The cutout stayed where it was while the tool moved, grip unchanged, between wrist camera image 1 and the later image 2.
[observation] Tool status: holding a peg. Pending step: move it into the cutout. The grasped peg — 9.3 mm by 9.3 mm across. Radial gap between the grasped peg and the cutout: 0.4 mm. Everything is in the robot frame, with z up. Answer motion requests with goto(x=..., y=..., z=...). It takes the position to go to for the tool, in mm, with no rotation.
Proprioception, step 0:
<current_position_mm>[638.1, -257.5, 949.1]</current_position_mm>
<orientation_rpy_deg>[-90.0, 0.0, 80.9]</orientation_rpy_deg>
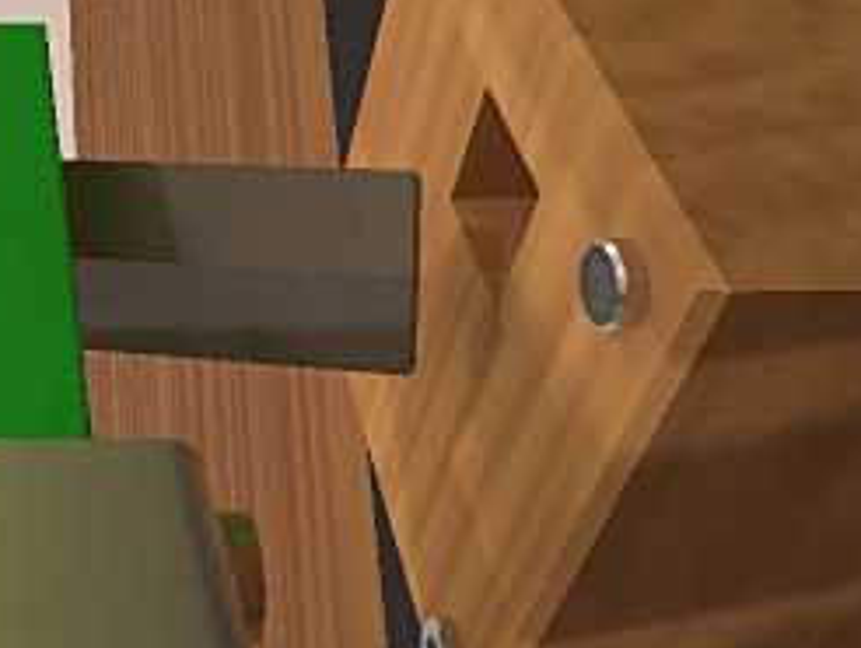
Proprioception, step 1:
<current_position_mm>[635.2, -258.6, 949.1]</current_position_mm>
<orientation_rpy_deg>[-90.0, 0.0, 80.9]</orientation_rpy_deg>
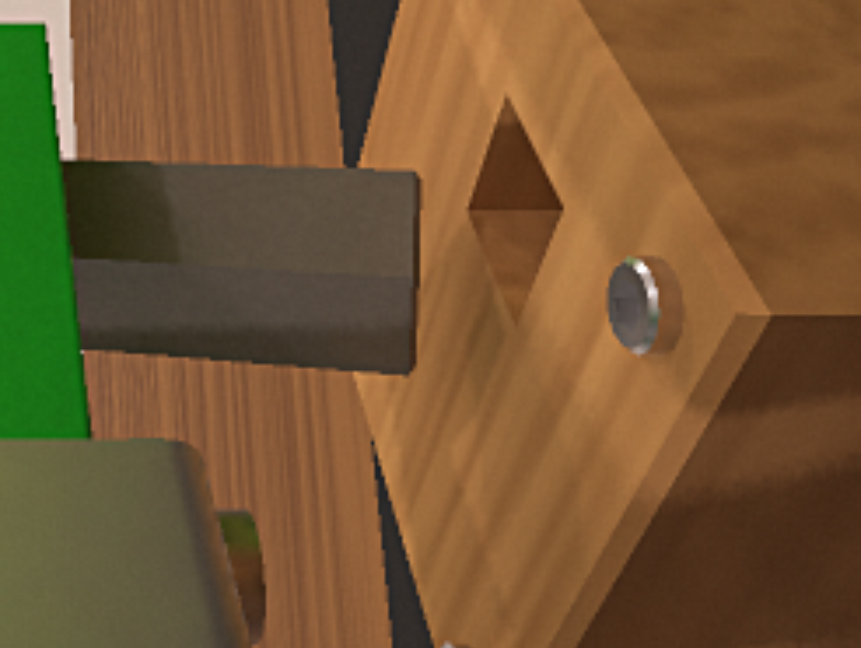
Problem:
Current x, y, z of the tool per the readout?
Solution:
[635.2, -258.6, 949.1]
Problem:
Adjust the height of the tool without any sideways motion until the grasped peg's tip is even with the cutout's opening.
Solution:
goto(x=635.2, y=-258.6, z=944.5)
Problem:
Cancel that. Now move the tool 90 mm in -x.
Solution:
goto(x=545.2, y=-258.6, z=949.1)
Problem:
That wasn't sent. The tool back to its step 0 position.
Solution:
goto(x=638.1, y=-257.5, z=949.1)
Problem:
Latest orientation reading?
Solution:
[-90.0, 0.0, 80.9]
